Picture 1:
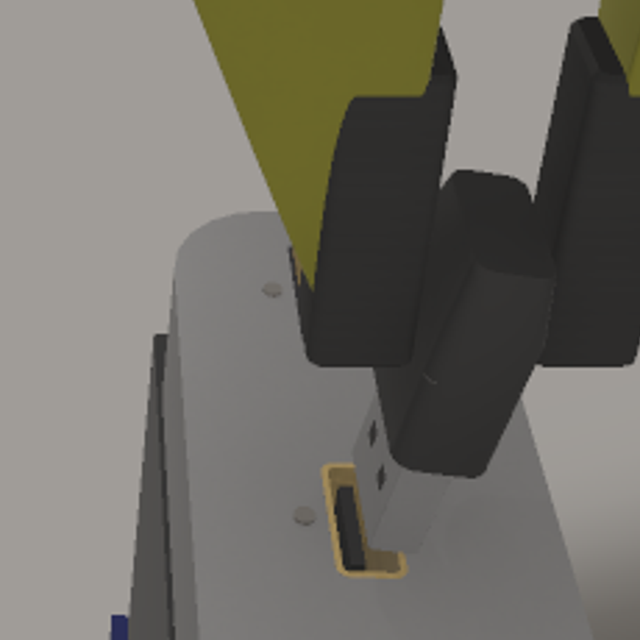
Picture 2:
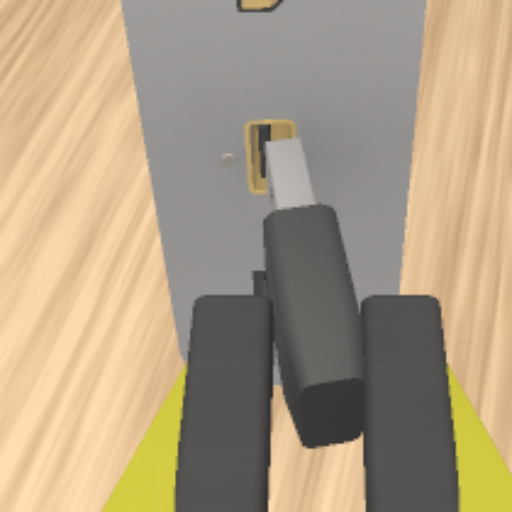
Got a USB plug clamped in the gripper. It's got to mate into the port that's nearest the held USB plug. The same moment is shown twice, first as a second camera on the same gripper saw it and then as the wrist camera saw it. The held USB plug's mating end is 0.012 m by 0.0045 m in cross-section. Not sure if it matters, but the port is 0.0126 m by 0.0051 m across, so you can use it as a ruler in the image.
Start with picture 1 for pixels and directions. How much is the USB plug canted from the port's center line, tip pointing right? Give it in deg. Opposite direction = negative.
-8
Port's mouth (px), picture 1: (363,518)
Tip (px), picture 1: (383,502)
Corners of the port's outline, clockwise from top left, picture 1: (327,467), (381,469), (401,573), (343,571)
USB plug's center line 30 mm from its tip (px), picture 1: (492,245)
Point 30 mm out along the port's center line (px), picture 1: (417,260)
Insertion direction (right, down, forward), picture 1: [-0.04, 0.78, 0.62]
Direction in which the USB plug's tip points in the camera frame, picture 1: [-0.18, 0.77, 0.62]
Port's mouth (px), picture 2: (271,157)
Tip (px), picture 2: (283,170)
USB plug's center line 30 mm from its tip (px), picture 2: (327,392)
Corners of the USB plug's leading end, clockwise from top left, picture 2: (264,140), (301,135), (301,198), (267,203)
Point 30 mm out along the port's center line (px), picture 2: (273,376)
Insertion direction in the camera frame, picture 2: [-0.04, -0.65, 0.76]
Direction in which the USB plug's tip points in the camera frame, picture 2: [-0.18, -0.65, 0.74]
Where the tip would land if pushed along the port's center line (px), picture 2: (283,157)
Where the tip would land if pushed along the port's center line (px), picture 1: (379,519)
